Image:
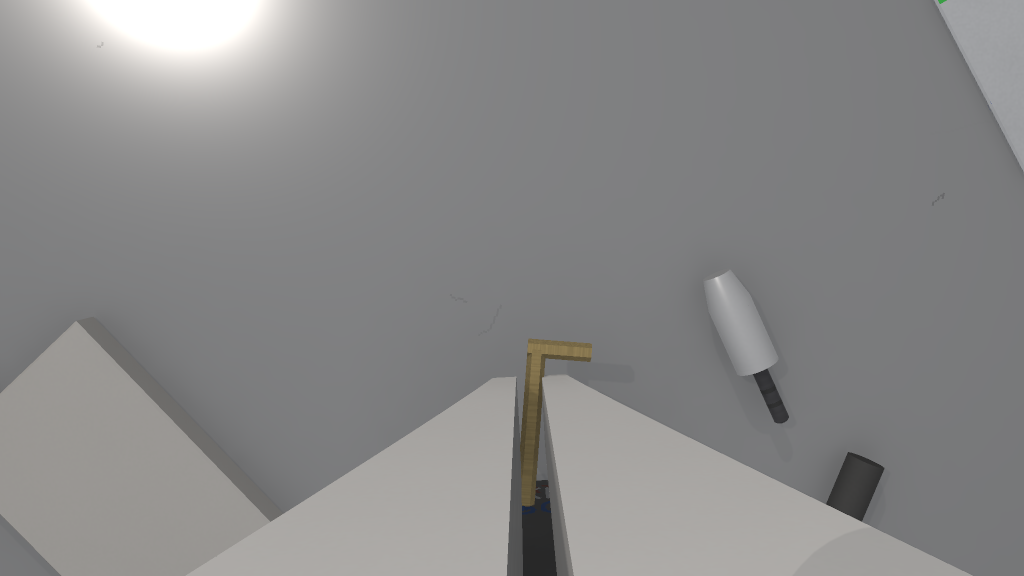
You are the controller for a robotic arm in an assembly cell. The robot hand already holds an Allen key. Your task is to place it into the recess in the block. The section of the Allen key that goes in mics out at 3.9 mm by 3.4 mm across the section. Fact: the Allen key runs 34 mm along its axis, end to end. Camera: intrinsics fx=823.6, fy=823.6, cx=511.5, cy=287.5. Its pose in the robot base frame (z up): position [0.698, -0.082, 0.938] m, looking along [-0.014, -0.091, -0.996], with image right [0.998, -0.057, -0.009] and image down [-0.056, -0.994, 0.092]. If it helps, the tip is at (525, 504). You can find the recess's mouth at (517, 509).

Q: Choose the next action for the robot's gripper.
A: Swing the Allen key's rear end 8° left and 8° to the near side, pivoting on its tip. Move the Allen key 2 mm left and 1 mm to the near side. Then slide it straight in.

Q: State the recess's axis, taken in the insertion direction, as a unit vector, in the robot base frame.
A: [0.00, -1.00, 0.00]

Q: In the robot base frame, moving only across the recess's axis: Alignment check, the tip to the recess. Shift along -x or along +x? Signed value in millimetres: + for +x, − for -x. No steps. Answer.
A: -1

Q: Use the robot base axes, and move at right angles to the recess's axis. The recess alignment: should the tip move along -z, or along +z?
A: +z

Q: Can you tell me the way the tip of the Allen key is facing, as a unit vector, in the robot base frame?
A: [-0.13, -0.98, 0.14]

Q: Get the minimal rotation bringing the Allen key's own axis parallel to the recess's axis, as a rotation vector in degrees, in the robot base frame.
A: [8, 0, 8]

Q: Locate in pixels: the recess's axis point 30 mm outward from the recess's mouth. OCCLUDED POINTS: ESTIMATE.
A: (509, 365)

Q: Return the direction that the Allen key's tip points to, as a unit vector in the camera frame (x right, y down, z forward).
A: [-0.08, 1.00, -0.05]

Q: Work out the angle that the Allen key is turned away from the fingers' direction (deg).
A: 100°

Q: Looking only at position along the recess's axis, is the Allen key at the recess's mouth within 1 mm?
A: yes

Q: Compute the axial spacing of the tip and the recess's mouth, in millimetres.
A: 0 mm

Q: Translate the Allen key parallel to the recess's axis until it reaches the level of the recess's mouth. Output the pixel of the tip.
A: (525, 506)
